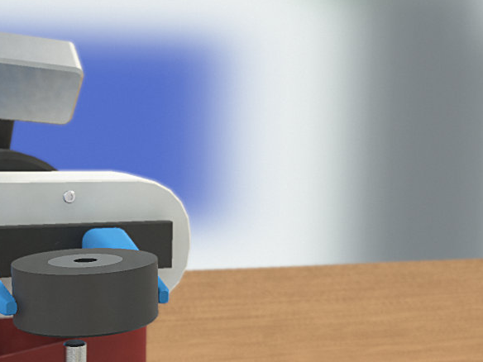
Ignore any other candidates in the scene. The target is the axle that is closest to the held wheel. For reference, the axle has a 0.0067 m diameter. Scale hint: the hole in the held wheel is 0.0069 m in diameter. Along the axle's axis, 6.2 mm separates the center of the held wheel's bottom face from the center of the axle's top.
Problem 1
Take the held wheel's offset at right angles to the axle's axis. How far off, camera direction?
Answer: 2.2 mm too far from the camera.
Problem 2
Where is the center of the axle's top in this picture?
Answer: [74, 341]
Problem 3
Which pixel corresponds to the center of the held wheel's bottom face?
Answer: [86, 319]
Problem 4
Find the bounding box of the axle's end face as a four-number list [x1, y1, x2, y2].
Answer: [65, 339, 84, 344]
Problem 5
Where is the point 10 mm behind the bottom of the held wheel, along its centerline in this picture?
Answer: [86, 285]
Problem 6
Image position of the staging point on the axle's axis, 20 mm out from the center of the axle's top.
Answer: [75, 274]
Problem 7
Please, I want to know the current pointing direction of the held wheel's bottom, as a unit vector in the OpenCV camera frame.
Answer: [0.01, 1.00, 0.08]
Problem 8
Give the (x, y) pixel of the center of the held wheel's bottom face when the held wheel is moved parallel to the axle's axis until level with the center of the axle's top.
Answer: [86, 339]
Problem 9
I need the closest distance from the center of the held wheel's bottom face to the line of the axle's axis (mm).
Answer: 4.1 mm
